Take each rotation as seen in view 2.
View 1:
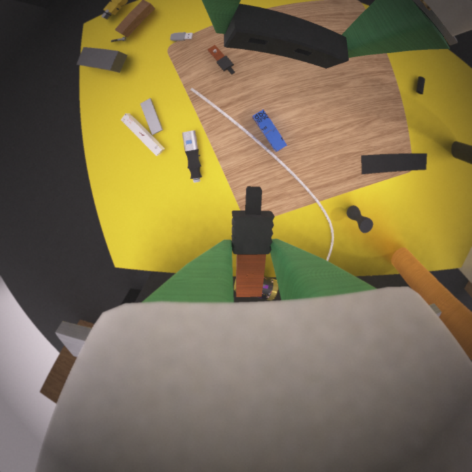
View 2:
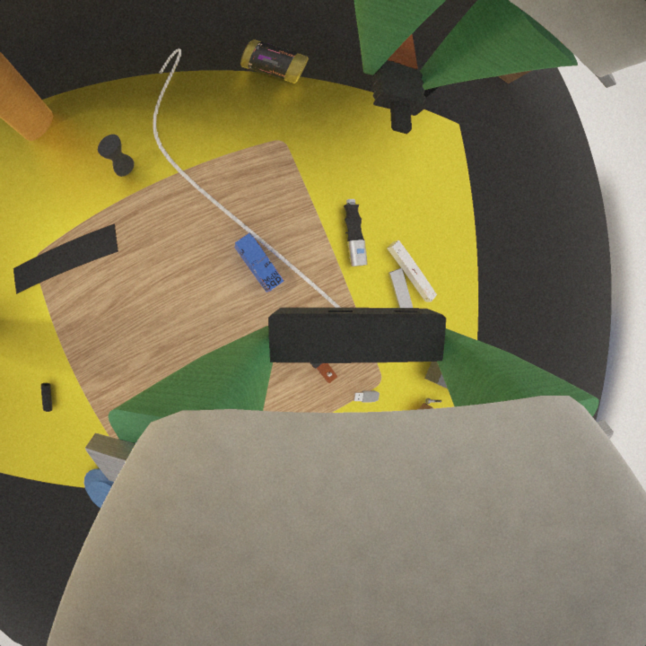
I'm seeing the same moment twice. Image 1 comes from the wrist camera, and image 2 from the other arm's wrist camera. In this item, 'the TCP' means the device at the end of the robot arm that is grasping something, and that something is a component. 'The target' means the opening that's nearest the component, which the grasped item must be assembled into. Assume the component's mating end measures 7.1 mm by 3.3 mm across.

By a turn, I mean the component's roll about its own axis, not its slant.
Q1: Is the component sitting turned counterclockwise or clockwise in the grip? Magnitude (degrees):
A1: 0 degrees
